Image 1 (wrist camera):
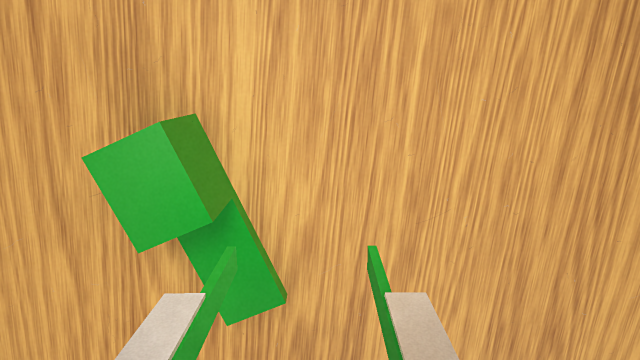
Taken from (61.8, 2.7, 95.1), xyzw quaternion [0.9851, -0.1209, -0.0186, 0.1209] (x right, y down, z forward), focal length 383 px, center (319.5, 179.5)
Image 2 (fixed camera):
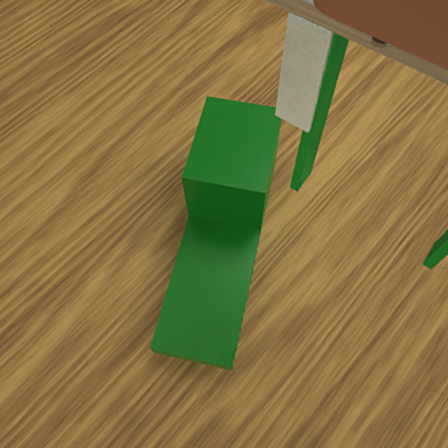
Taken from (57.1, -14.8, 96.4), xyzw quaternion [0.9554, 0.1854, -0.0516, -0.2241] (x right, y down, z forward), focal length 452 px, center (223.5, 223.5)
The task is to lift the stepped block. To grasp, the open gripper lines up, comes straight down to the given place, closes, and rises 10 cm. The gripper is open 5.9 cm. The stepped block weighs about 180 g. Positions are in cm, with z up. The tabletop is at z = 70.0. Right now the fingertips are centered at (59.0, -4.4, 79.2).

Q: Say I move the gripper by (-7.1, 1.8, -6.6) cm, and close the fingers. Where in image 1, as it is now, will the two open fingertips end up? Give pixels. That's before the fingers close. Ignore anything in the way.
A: (141, 210) and (236, 209)

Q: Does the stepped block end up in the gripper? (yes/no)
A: yes

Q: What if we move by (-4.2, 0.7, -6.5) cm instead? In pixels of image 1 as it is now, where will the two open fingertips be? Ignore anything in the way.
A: (192, 216) and (287, 215)

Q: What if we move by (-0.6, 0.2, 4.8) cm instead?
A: (185, 320) and (363, 320)
